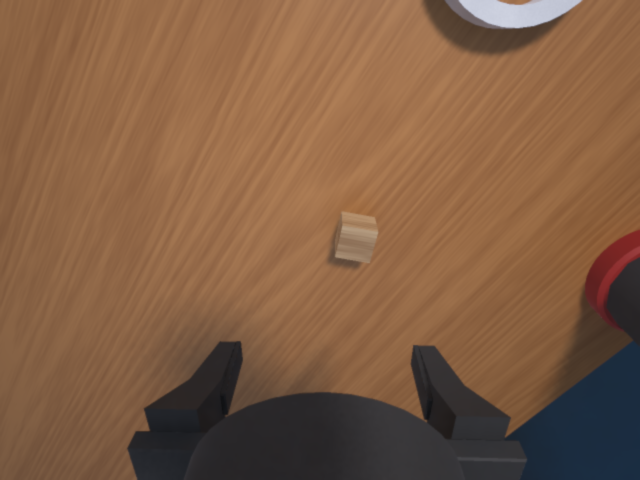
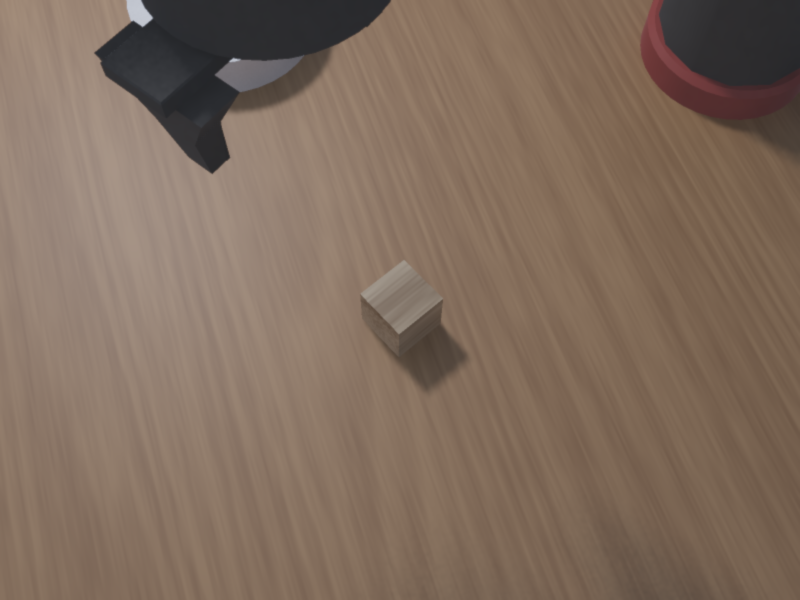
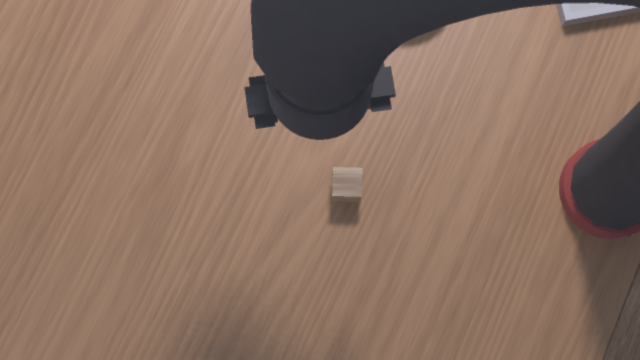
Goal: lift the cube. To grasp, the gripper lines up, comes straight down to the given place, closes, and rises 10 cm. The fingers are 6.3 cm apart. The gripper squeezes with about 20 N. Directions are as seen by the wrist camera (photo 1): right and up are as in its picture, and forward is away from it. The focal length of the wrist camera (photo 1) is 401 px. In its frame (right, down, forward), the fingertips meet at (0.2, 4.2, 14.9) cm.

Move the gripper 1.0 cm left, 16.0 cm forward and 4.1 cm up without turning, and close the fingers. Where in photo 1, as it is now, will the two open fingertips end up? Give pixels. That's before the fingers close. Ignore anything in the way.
(269, 240) and (351, 241)

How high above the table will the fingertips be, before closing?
0.8 cm

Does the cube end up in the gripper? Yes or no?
No

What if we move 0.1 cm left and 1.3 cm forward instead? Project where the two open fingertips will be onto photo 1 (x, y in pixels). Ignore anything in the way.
(245, 341) and (401, 345)

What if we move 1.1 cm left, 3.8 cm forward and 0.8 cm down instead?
(235, 344) and (370, 347)

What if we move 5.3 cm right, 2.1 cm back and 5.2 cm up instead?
(393, 206) and (591, 209)

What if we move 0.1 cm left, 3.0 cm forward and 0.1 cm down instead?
(253, 333) and (393, 336)

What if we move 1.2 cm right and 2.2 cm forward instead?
(280, 336) and (427, 339)

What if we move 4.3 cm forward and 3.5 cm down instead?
(259, 397) and (390, 401)

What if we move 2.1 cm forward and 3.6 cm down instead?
(251, 422) and (400, 425)
